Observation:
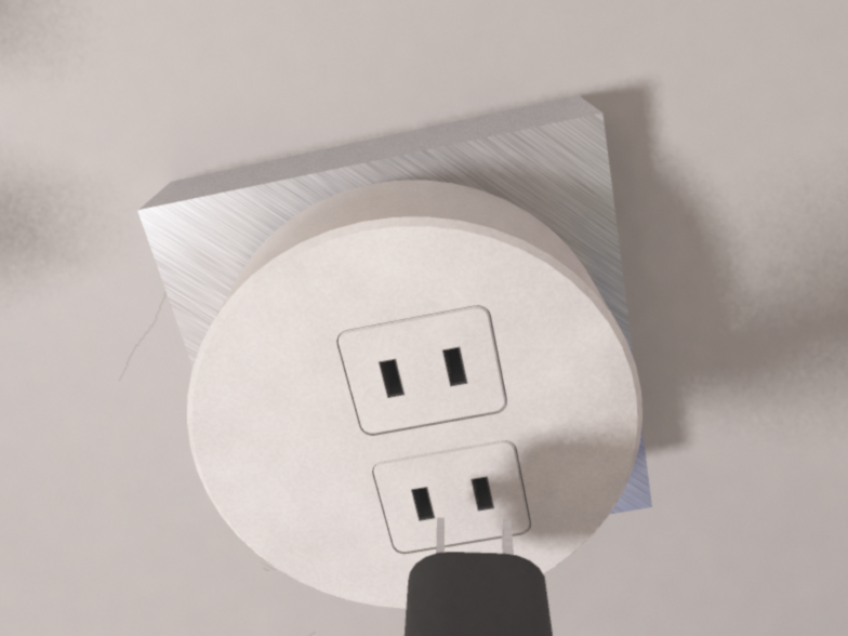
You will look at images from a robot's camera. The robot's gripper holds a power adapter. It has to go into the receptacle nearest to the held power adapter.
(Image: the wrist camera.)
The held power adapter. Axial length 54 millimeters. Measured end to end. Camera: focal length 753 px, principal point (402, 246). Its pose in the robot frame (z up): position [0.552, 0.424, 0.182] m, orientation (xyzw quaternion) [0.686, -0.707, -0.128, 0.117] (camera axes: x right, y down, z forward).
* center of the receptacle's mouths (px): (452, 498)
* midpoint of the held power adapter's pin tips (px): (473, 529)
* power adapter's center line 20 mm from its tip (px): (476, 617)
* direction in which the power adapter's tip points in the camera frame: [0.06, -0.42, 0.90]
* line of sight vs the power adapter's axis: 45°
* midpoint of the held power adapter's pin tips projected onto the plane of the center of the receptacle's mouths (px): (469, 492)

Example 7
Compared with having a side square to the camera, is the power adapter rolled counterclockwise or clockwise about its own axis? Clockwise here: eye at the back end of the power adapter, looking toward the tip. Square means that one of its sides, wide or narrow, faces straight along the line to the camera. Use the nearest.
clockwise

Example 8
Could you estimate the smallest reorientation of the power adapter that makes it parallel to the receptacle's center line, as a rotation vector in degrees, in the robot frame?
[3, 5, 0]

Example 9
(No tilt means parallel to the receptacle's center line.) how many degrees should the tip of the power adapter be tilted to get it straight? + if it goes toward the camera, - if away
-5°

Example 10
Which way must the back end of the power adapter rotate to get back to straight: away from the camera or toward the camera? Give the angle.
Toward the camera, 5°

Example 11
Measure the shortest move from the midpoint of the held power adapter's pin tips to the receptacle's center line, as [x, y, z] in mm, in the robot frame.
[-1.5, 3.5, 0.0]

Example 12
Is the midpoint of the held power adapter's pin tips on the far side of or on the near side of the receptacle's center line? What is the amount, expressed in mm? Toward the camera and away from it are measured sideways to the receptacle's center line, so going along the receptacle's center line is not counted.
near side, 1.2 mm

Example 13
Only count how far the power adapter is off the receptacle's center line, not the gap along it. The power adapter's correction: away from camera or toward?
Away from the camera.

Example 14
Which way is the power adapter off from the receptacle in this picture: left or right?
right

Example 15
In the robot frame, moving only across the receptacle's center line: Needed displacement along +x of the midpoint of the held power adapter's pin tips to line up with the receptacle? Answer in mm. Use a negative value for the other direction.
-1.5

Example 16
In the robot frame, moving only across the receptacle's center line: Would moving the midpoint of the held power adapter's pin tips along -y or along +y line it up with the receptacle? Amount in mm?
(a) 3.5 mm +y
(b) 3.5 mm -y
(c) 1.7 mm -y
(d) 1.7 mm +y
a

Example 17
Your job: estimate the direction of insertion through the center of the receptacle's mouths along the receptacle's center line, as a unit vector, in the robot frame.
[0.00, 0.00, -1.00]

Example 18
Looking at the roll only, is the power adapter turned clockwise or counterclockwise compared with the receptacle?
clockwise

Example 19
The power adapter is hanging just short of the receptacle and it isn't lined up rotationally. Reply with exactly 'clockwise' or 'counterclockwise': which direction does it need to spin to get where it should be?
counterclockwise

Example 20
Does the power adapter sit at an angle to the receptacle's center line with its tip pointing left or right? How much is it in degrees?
right, 3°

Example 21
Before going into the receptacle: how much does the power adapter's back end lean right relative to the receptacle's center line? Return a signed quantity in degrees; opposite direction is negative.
-3
